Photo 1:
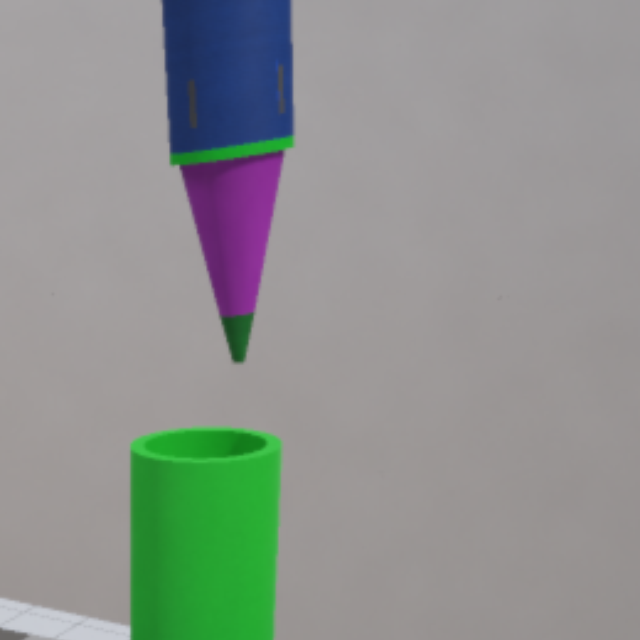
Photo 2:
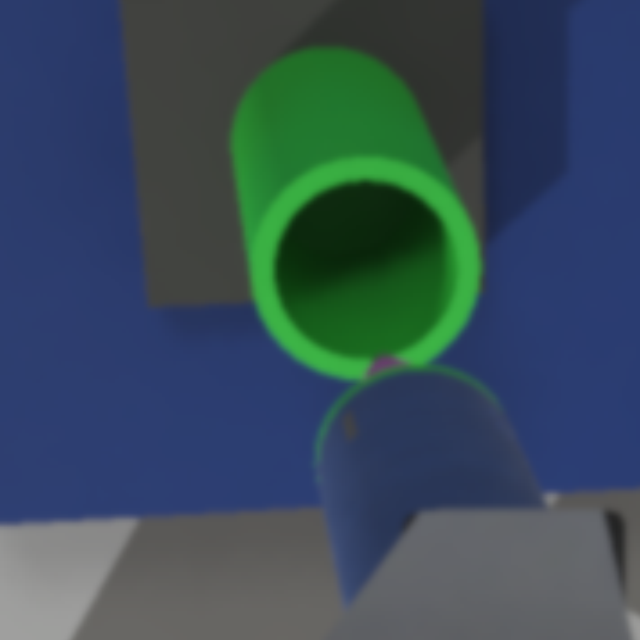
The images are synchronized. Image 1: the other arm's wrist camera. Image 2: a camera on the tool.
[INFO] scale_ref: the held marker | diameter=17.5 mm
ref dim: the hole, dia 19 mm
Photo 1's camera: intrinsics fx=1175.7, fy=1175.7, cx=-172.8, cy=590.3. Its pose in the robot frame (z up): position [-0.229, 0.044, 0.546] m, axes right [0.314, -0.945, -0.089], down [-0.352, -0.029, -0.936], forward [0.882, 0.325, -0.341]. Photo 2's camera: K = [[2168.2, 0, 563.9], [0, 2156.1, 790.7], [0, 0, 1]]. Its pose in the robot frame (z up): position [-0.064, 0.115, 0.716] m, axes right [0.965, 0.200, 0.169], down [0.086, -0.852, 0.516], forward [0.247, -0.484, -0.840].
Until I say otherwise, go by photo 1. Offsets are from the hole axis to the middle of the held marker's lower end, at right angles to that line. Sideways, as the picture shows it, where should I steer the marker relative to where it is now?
Further left
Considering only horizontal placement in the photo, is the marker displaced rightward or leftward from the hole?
It's displaced rightward.
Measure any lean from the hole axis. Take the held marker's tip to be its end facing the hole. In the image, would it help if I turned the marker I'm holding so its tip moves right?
No
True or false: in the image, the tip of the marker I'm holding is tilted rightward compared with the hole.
True
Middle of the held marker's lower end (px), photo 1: (238, 362)
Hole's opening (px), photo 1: (204, 443)
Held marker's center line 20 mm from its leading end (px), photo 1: (234, 231)
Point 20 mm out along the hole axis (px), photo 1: (207, 318)
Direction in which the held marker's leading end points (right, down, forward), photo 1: [0.15, 0.93, 0.33]
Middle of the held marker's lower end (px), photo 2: (382, 360)
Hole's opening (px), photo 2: (366, 271)
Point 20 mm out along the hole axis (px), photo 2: (385, 337)
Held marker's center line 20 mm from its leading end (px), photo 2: (403, 423)
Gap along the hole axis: 13 mm
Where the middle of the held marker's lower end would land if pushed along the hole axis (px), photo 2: (370, 317)
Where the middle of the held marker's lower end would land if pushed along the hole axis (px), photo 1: (236, 441)
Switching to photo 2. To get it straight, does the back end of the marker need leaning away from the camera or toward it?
Away from the camera
